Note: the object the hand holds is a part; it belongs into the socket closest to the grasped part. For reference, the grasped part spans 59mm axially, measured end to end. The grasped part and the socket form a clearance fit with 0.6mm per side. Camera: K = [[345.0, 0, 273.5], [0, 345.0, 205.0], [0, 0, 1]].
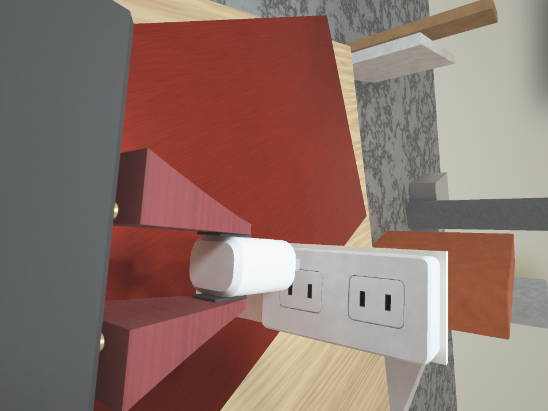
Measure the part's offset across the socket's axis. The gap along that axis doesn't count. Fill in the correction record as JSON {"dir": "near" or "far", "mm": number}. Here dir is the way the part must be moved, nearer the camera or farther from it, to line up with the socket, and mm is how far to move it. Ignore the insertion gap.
{"dir": "near", "mm": 1.2}
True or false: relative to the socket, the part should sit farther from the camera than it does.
False
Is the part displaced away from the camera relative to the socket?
Yes
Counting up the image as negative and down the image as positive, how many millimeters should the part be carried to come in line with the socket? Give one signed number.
+14.5 mm
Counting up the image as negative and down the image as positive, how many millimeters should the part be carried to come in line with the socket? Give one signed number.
+14.5 mm
